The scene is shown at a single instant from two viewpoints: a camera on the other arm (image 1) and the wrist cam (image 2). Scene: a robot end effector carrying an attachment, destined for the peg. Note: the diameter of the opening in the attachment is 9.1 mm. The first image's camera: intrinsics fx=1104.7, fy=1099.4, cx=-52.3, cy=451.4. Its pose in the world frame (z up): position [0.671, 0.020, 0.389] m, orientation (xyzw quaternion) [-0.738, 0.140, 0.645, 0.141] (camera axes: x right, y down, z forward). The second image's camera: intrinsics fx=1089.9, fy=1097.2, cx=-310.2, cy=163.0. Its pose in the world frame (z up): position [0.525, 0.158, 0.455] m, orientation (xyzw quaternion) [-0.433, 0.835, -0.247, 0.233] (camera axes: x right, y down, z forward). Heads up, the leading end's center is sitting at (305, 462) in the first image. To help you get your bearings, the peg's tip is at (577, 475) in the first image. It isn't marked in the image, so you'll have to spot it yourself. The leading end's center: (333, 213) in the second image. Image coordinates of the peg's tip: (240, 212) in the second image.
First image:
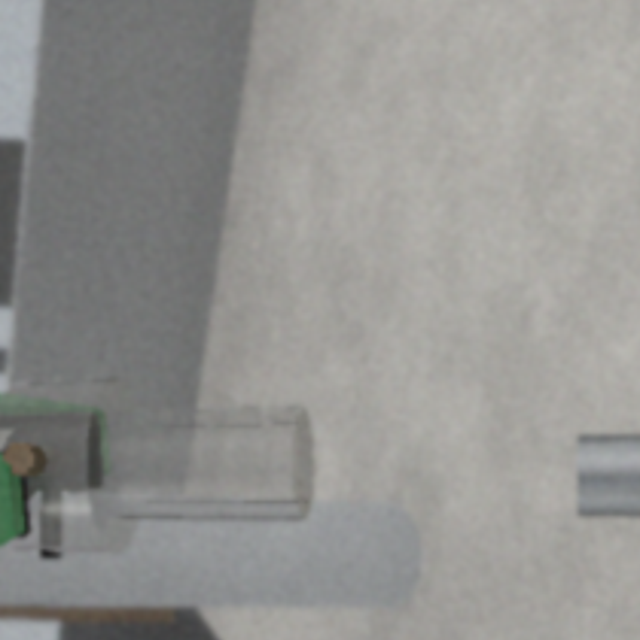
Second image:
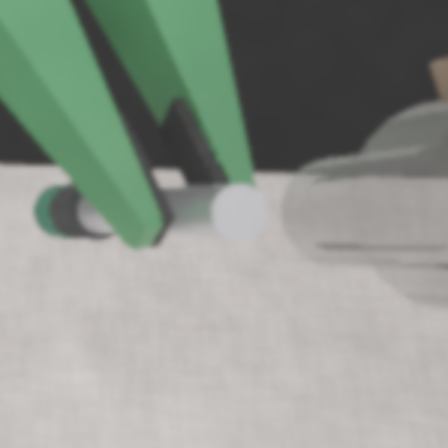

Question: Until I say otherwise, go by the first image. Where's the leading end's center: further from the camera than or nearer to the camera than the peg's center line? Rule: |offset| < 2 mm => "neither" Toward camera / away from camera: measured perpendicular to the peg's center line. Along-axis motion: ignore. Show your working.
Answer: The first image: leading end at (305, 462), peg at (577, 475)
The second image: leading end at (333, 213), peg at (240, 212)
Let g be the gap along the axis, d the offset away from the first image's camera, and s the offset downward in the first image
s ≈ -1.3 mm
In the first image it looks 26.7 mm out along the axis: 1.0 g = 26.7
In the second image it looks -0.1 mm across the axis (down is positive): 0.97 d - 0.23 s = -0.1
Solving: g = 26.7 mm, d = -0.4 mm
So: neither

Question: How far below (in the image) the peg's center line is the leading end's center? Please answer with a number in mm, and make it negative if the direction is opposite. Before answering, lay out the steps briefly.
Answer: Leading end at (305, 462), peg at (577, 475)
Gap along the axis ≈ 26.7 mm
Pushed straight on, it lands at (577, 462)
Its miss has a component of 13.3 px toward the top of the picture
Scale that way ≈ 9.85 px/mm
Offset = 13.3 / 9.85 = 1.4 mm
So: -1.4
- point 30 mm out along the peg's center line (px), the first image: (276, 474)
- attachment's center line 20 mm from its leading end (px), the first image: (134, 464)
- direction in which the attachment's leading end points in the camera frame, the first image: [0.89, -0.02, -0.46]
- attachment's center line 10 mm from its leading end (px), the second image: (382, 210)
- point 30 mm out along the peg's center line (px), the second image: (360, 213)
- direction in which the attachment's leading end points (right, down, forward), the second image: [0.02, 0.08, 1.00]
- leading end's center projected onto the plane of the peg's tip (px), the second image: (230, 212)

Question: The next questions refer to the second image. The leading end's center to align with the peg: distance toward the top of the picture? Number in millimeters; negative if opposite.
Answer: -0.1
